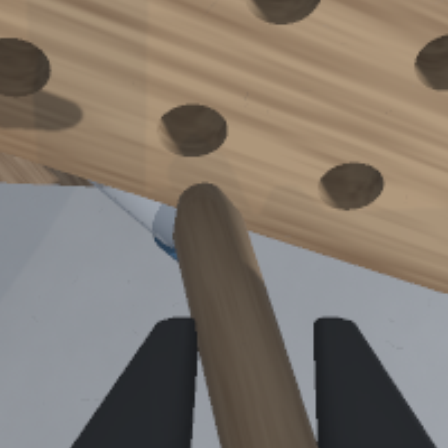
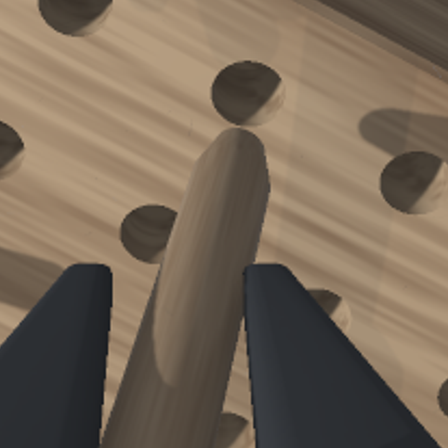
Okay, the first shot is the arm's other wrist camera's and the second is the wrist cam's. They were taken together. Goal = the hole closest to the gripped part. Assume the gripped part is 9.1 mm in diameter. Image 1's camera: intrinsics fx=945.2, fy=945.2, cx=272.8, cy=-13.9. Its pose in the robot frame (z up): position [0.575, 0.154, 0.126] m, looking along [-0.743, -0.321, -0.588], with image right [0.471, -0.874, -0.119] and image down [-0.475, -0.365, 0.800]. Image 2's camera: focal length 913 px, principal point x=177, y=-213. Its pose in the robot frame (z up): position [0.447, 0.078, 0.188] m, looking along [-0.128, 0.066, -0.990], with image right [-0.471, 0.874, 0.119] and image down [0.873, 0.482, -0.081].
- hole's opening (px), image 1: x=192, y=131
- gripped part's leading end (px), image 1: x=200, y=201
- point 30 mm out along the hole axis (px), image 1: x=191, y=314
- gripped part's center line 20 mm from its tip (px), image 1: x=234, y=322
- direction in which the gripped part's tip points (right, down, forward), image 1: [-0.25, -0.48, 0.84]
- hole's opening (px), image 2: x=248, y=94
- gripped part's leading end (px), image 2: x=239, y=148
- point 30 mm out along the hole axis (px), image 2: x=250, y=266
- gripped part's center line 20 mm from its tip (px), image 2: x=201, y=286
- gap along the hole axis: 12 mm
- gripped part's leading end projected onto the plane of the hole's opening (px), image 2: x=240, y=89
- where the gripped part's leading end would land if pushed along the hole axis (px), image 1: x=200, y=134

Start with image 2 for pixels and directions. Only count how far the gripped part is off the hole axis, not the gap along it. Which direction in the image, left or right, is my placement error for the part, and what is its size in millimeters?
Left, 1 mm

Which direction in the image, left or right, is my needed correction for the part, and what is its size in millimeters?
Right, 1 mm

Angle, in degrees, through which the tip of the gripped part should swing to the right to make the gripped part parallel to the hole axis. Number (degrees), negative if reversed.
-10.8

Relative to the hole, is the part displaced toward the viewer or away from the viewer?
Toward the viewer

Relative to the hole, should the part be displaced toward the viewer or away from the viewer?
Away from the viewer

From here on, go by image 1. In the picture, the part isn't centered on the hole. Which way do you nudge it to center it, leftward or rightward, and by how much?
Leftward, 1 mm

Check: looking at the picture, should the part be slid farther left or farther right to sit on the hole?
Farther left
